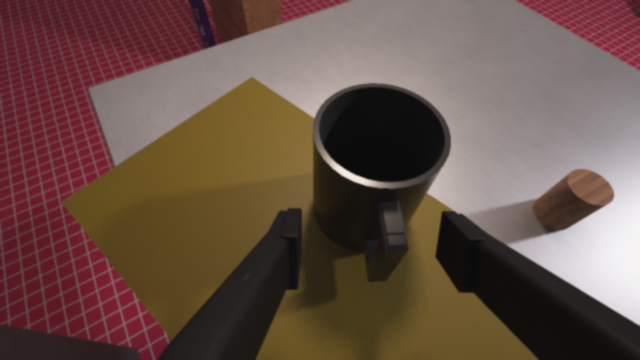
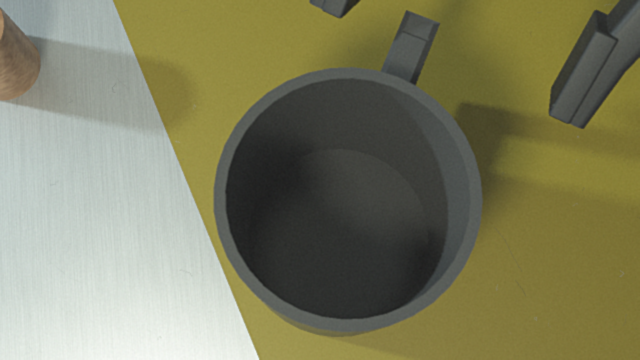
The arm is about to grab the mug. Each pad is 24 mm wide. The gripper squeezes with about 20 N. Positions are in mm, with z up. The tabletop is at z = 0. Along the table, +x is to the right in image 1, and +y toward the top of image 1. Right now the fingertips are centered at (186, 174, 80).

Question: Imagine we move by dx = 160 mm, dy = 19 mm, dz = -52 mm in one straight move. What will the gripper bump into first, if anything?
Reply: The mug

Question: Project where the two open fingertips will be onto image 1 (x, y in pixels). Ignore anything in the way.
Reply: (536, 237) and (636, 239)

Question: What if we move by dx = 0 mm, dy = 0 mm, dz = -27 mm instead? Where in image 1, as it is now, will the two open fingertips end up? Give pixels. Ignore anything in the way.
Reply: (303, 250) and (422, 252)

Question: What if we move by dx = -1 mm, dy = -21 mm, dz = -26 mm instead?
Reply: (300, 286) and (428, 288)
